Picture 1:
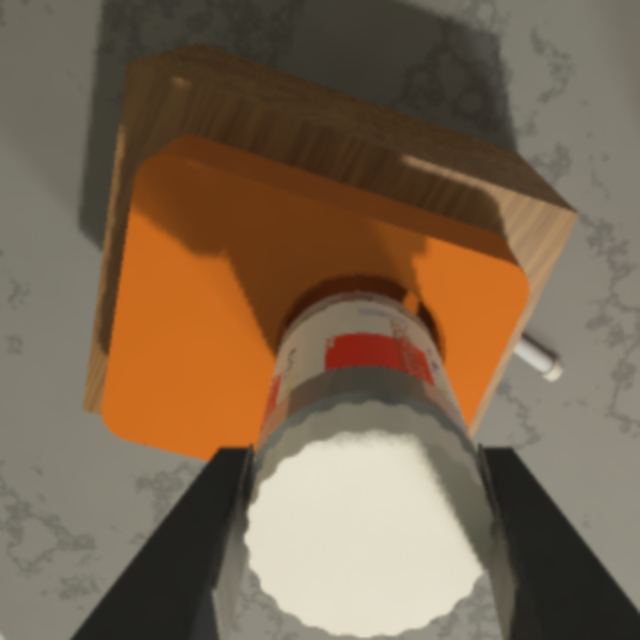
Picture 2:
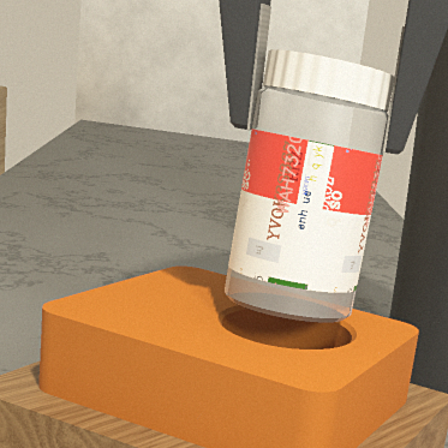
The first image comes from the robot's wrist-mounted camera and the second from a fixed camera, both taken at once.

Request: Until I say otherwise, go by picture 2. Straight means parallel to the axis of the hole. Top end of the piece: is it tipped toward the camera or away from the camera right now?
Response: away

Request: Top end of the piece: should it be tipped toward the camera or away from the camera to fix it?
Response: toward

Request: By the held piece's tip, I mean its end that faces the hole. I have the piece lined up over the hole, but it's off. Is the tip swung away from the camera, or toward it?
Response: Toward the camera.

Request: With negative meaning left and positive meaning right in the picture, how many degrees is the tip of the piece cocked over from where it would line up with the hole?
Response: -3°

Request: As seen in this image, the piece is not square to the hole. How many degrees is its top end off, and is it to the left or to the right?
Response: 3 degrees, to the right

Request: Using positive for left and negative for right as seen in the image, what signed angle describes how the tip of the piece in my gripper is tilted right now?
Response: 3°

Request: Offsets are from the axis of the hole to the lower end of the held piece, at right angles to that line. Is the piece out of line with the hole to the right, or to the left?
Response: left

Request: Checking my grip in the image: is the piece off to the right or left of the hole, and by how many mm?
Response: Left, 1.1 mm
